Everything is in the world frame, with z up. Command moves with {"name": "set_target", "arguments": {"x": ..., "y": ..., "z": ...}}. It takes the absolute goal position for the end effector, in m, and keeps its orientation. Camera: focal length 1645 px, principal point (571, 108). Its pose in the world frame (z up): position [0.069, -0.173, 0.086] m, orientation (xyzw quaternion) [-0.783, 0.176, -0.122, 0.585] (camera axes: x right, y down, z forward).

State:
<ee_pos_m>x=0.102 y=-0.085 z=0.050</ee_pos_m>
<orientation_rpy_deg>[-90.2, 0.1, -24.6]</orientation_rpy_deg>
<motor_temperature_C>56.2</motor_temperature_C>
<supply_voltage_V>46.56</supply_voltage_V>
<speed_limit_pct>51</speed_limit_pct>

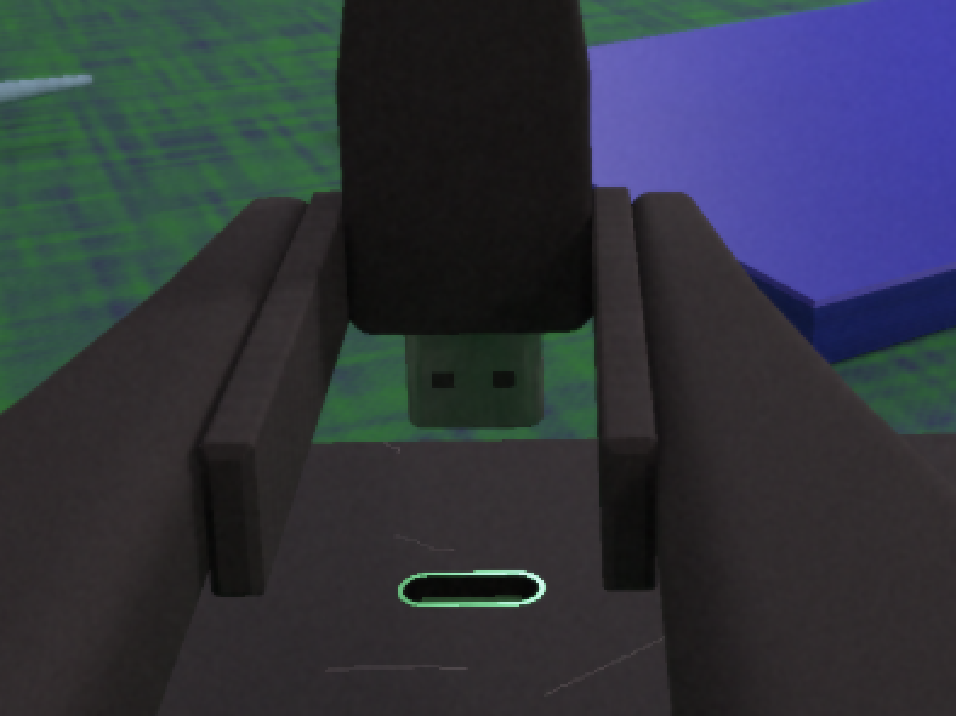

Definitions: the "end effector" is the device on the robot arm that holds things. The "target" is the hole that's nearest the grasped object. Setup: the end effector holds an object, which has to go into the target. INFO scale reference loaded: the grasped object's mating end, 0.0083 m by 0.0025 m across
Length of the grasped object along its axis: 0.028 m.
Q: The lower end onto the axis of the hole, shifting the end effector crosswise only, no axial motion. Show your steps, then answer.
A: Now at x=0.102 y=-0.085 z=0.050
Move by x=0.001 y=0.004 z=0.000
x: 0.102 + 0.001 = 0.103
y: -0.085 + 0.004 = -0.081
z: 0.050 + 0.000 = 0.050
Answer: {"name": "set_target", "arguments": {"x": 0.103, "y": -0.081, "z": 0.050}}
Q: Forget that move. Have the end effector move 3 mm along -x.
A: {"name": "set_target", "arguments": {"x": 0.099, "y": -0.085, "z": 0.050}}
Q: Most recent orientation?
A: [-90.2, 0.1, -24.6]
